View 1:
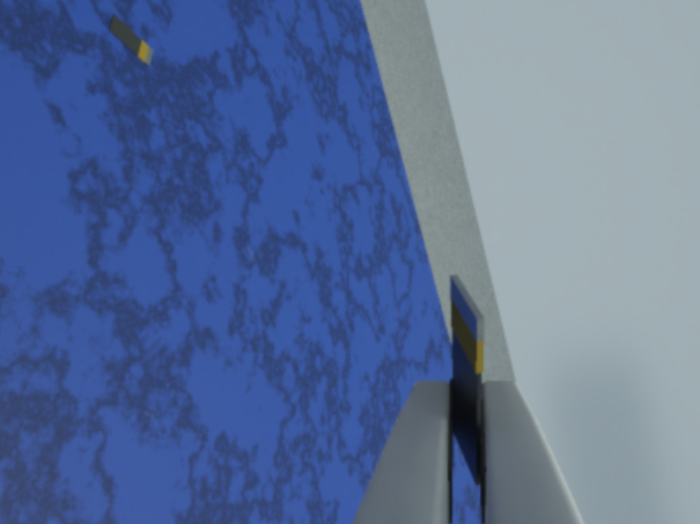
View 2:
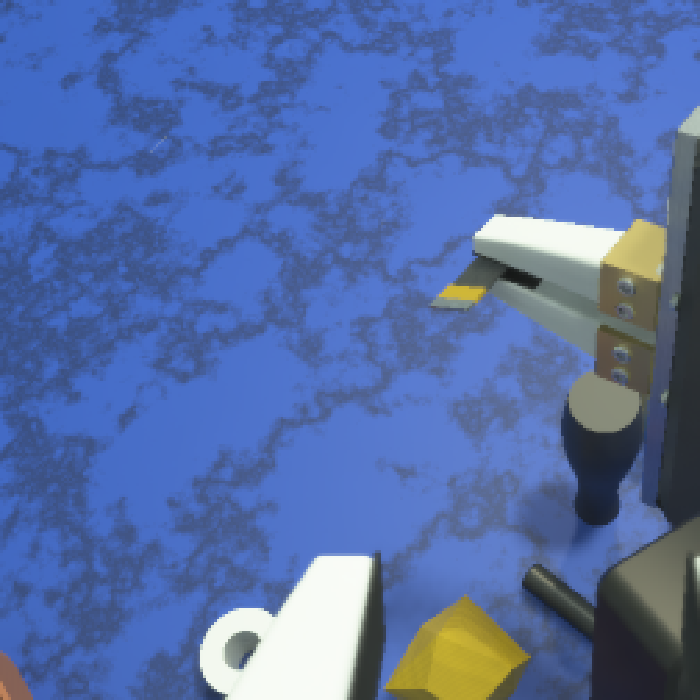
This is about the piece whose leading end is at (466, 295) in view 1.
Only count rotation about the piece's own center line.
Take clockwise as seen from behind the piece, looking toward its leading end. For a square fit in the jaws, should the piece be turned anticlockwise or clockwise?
anticlockwise
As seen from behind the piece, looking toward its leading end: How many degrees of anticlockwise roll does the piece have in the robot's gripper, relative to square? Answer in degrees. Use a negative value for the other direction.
-18
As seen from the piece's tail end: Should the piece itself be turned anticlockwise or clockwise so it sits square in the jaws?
anticlockwise
